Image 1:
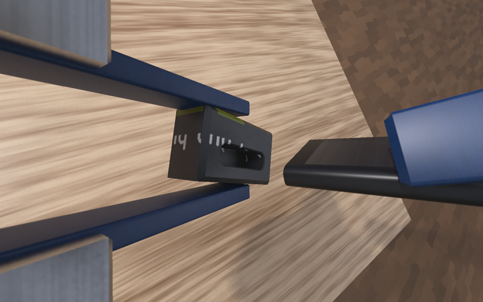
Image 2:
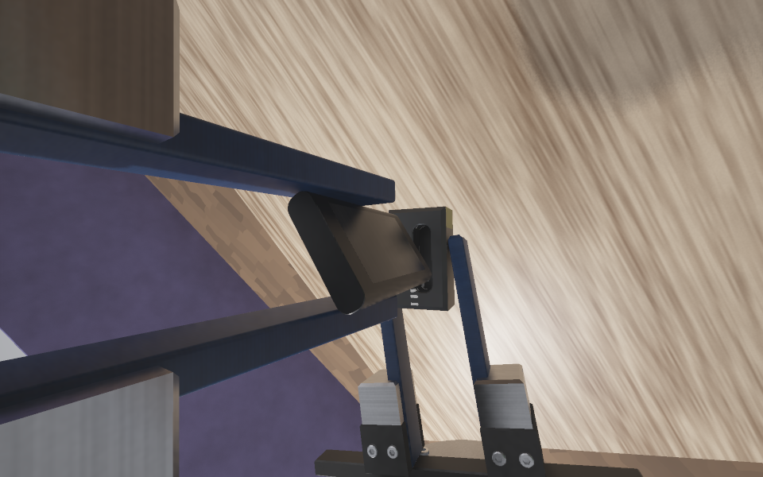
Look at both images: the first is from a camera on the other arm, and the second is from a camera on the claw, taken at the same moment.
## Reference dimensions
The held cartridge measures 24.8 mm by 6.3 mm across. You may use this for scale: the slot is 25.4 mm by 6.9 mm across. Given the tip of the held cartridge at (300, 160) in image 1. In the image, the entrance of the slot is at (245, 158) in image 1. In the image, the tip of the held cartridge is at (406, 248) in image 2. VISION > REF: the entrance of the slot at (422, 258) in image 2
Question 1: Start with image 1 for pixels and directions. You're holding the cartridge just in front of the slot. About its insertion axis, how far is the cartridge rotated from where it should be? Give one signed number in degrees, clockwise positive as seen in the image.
-31°
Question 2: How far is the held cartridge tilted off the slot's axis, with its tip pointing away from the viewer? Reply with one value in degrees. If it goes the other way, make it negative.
0
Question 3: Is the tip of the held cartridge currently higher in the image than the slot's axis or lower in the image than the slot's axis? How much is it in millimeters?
0.3 mm lower
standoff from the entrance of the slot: 18.4 mm
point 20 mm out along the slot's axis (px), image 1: (300, 159)
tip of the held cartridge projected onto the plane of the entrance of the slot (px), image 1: (251, 159)
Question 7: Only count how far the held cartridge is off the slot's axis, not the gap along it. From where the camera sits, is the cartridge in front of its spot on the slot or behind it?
behind
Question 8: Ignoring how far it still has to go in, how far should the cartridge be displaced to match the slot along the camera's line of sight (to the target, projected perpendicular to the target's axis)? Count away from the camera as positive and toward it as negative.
-3.9 mm
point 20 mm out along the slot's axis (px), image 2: (405, 260)
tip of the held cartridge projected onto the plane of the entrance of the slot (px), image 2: (421, 248)
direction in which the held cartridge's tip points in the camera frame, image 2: [0.38, 0.02, 0.92]
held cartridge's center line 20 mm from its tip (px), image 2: (382, 249)
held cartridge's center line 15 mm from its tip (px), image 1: (354, 161)
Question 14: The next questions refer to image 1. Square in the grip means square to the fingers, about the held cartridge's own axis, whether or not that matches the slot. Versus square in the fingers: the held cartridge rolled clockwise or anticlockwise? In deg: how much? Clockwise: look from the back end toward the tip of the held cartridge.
31° anticlockwise
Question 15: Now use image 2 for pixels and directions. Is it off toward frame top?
Yes
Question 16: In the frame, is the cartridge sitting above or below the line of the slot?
Above
